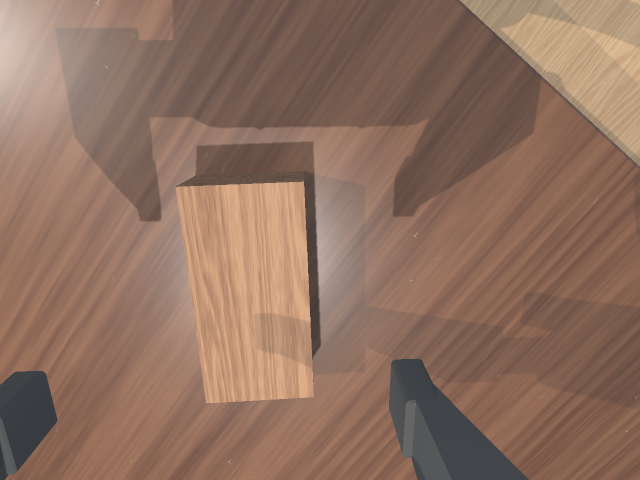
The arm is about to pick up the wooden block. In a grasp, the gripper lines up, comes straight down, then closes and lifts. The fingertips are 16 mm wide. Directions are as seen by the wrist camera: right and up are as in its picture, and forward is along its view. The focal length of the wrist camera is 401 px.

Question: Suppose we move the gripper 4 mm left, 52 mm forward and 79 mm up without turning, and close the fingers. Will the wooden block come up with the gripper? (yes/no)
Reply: no
